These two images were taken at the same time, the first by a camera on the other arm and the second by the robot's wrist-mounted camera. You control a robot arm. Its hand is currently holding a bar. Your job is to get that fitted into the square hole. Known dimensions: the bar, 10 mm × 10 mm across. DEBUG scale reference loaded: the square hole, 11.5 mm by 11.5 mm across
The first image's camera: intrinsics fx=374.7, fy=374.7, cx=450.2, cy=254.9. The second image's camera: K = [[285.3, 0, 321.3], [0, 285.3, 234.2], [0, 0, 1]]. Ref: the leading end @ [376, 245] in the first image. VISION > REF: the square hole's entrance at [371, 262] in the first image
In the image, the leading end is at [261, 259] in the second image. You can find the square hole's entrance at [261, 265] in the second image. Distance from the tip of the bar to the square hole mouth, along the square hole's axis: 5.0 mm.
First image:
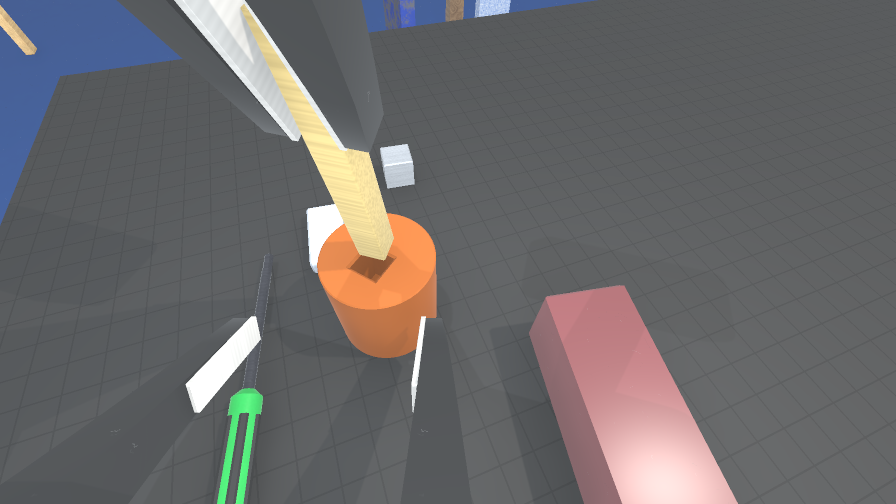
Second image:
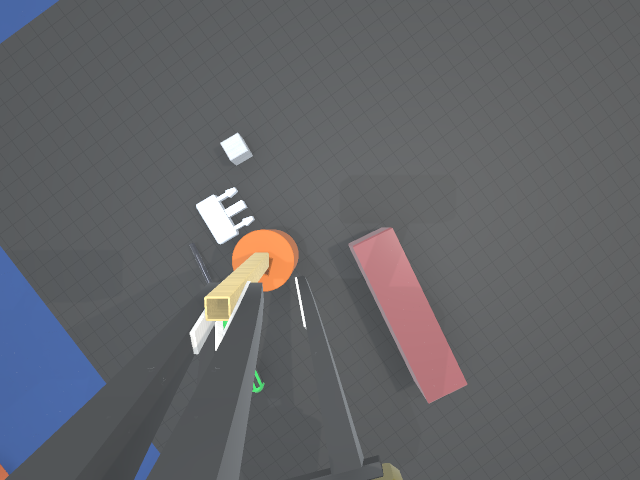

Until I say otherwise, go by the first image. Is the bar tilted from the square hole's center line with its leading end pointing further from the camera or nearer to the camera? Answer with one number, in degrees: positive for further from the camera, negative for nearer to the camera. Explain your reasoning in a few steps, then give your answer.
If it were straight, the bar would be seen about 38° from end-on
It's seen about 33° from end-on
Its back end leans 38 - 33 = 5° nearer to the camera, so its leading end points further from the camera
So: 5
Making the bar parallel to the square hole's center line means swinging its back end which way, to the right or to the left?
Right
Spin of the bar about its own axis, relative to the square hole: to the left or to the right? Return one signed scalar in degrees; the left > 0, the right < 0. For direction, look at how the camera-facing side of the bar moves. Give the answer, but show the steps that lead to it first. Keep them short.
Across its leading end, its midline runs from [363, 242] to [389, 248]
Matched to the square hole, that would run from [365, 239] to [388, 251]
So it's rolled about 14° to the right
So: -14
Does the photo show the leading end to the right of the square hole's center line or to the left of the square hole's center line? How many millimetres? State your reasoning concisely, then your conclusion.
Leading end at [376, 245], square hole at [371, 262]
Gap along the axis ≈ 5.0 mm
Pushed straight in, it lands at [378, 253]
Its miss has a component of 8.4 px to the right
Scale that way ≈ 2.78 px/mm
Offset = 8.4 / 2.78 = 3.0 mm
So: 3.0 mm right
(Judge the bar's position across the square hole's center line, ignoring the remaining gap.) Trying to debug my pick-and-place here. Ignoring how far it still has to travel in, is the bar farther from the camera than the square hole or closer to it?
Farther
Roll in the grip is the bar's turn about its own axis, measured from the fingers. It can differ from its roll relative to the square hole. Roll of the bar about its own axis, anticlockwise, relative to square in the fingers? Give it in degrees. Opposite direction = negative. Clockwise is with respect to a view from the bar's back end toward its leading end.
0
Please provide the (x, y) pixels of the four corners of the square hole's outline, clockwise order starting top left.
[368, 244], [394, 257], [375, 280], [349, 266]
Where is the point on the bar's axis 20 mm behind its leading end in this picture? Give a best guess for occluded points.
[364, 213]
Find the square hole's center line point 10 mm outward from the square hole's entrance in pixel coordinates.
[367, 245]
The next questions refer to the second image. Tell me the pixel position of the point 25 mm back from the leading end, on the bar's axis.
[252, 269]
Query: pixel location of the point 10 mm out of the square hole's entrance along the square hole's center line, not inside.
[258, 267]
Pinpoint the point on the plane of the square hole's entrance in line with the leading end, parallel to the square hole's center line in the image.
[263, 259]
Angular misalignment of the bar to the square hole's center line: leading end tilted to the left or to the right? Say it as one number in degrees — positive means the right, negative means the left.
1
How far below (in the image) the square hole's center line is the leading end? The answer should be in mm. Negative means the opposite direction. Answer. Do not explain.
-4.1
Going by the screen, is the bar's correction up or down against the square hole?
The correction is down on the screen.
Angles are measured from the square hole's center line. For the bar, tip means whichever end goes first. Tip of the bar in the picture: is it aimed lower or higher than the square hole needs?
higher
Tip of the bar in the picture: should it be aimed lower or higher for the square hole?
lower
